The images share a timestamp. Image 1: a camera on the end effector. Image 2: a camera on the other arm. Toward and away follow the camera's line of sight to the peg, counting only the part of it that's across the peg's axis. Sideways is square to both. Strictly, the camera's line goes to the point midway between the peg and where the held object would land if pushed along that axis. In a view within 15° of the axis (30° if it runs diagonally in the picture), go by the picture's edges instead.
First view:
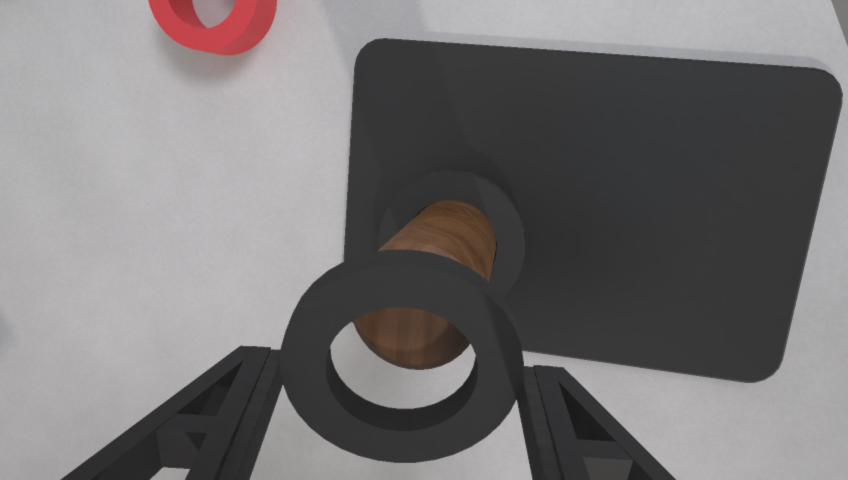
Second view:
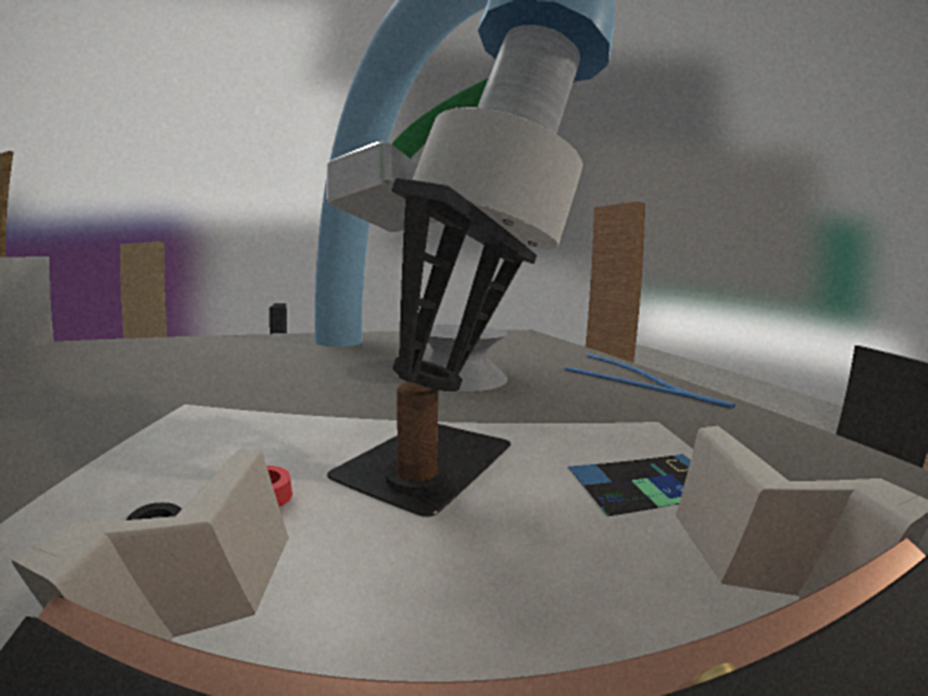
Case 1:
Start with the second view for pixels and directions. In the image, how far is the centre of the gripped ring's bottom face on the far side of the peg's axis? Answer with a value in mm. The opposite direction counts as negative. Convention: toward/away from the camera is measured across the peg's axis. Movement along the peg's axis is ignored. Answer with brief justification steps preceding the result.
The second view: leading end at (426, 378), peg at (417, 386)
The first view: leading end at (403, 352), peg at (412, 310)
Let g be the gap along the axis, d the offset away from the second view's camera, and s the offset to the right in the second view
s ≈ 3.9 mm
In the second view it looks 3.8 mm out along the axis: 0.96 g + 0.28 d = 3.8
In the first view it looks 5.8 mm out along the axis: 0.37 g - 0.78 d + 0.5 s = 5.8
Solving: g = 4.7 mm, d = -2.7 mm
Final answer: -2.7
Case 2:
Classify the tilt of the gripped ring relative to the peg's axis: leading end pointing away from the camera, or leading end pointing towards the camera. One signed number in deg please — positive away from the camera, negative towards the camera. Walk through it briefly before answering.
If it were straight, the gripped ring would be seen about 75° from end-on
It's seen about 77° from end-on
Its rear end leans 77 - 75 = 2° away from the camera, so its leading end points towards the camera
Final answer: -2
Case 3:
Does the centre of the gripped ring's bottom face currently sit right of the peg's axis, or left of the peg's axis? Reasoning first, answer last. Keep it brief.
Leading end at (426, 378), peg at (417, 386)
Gap along the axis ≈ 4.7 mm
Pushed straight on, it lands at (425, 387)
Its miss has a component of 8.1 px right
Scale that way ≈ 2.07 px/mm
Offset = 8.1 / 2.07 = 3.9 mm
Final answer: Right
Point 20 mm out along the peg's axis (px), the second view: (418, 345)
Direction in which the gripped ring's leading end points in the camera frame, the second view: [-0.31, 0.94, 0.13]
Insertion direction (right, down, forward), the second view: [-0.04, 0.98, 0.19]
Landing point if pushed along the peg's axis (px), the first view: (409, 340)
